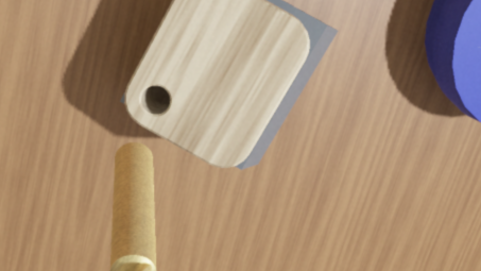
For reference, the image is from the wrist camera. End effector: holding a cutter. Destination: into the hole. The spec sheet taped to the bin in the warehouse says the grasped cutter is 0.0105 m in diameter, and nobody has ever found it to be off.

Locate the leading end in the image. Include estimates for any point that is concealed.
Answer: [133, 156]
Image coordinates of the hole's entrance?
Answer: [155, 100]
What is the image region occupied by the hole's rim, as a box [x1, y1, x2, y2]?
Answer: [141, 85, 169, 114]
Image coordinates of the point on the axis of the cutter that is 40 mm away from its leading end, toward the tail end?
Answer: [133, 248]
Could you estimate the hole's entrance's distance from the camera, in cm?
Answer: 29.3 cm
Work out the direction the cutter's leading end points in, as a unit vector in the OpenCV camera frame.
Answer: [0.00, -0.55, 0.83]
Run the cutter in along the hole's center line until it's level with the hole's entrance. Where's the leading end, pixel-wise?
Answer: [169, 114]
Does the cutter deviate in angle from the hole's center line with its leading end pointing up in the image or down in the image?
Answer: Up
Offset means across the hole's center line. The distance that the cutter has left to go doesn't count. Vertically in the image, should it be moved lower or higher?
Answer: Higher
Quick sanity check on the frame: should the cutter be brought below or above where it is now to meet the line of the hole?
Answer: Above
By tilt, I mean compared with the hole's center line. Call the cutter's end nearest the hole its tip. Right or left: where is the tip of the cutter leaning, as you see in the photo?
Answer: left
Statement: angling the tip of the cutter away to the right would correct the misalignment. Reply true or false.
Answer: true
